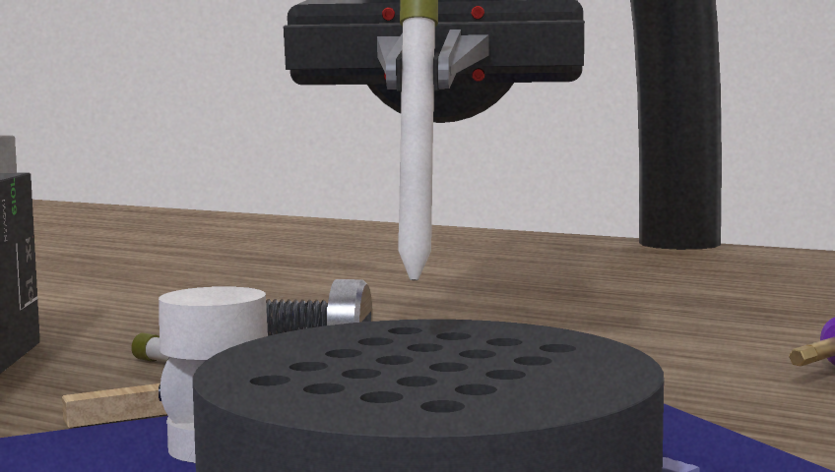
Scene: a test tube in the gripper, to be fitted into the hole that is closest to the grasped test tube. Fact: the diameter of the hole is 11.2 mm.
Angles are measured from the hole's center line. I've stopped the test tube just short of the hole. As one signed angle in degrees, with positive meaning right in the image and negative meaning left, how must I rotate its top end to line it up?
-2°
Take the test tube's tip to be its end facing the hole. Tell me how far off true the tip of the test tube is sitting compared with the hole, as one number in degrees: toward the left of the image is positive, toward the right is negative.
2°
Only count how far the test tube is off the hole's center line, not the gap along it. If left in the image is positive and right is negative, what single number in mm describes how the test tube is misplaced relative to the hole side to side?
+3.2 mm
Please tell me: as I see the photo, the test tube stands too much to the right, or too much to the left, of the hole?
Too much to the left
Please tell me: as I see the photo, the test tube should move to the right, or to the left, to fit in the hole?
To the right
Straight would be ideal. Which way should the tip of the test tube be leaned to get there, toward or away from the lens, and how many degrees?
Away from the lens, 18°
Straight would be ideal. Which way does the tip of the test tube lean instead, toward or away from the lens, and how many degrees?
Toward the lens, 18°
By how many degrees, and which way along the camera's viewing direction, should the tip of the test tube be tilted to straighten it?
18° away from the camera
